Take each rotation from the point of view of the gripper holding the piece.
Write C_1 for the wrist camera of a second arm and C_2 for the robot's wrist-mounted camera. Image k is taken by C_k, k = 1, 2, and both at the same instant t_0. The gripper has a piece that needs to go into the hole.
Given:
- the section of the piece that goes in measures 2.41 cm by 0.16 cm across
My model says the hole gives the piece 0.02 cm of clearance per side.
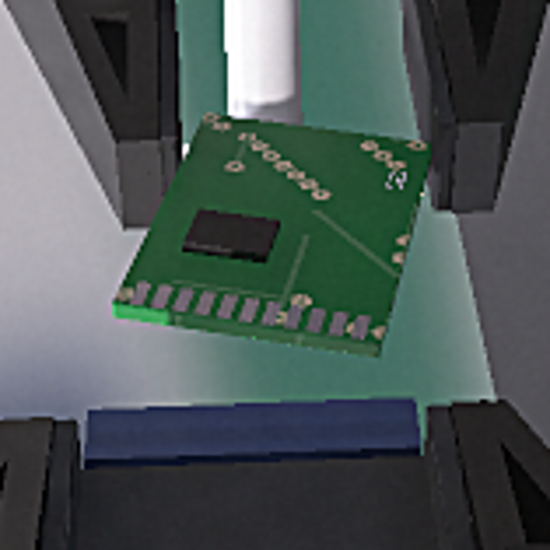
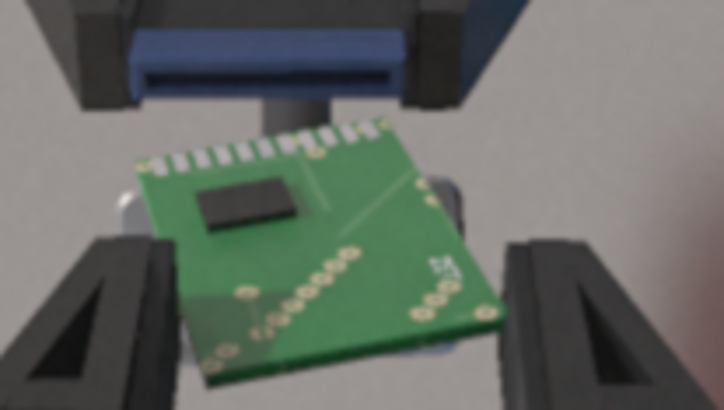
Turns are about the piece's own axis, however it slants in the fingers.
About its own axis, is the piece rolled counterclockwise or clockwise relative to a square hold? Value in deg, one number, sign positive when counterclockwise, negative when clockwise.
+4
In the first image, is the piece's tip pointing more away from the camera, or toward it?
Toward
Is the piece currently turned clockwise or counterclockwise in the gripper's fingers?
Counterclockwise
